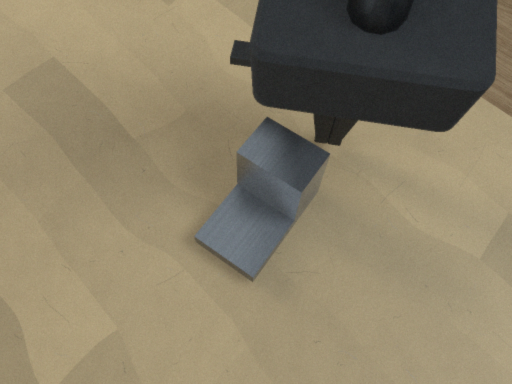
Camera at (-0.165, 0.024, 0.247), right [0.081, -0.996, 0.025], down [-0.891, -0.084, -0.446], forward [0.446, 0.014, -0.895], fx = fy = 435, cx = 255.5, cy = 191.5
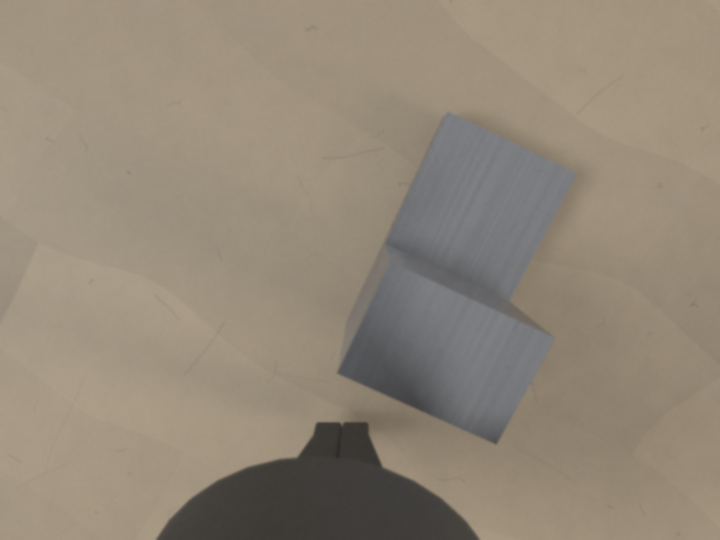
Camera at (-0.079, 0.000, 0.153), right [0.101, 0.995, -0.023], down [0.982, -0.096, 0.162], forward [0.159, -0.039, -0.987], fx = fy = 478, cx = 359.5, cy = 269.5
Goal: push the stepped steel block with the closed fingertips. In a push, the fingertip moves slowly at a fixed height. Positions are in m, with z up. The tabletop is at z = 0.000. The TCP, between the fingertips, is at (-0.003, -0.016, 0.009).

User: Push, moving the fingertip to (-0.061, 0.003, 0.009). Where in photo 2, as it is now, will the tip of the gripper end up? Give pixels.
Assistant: (386, 253)

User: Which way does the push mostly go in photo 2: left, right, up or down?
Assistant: up

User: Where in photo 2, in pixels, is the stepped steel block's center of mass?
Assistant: (443, 297)

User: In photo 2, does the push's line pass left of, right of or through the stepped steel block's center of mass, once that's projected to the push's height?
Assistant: Left of it

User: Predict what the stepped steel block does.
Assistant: It slides, and turns clockwise by about 30° (seen from above).

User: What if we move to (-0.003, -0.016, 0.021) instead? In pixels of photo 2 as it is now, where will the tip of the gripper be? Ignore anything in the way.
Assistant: (340, 456)

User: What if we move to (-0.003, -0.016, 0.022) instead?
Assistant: (339, 458)
